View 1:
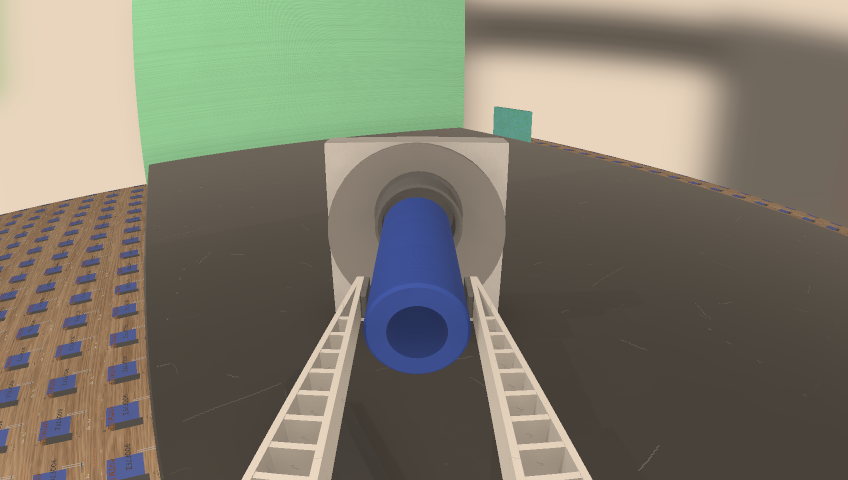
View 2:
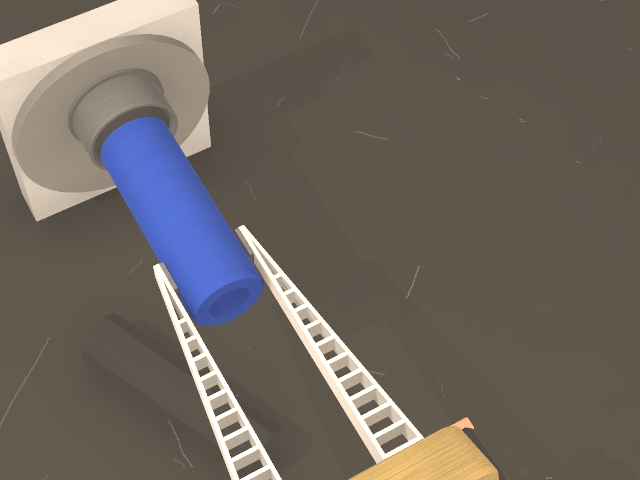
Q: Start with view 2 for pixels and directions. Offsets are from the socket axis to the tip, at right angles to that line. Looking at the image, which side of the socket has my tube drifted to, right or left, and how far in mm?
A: Left, 1.2 mm
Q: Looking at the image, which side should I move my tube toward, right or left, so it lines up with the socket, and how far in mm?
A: Right, 1.2 mm
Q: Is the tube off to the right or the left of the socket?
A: It's off to the left.
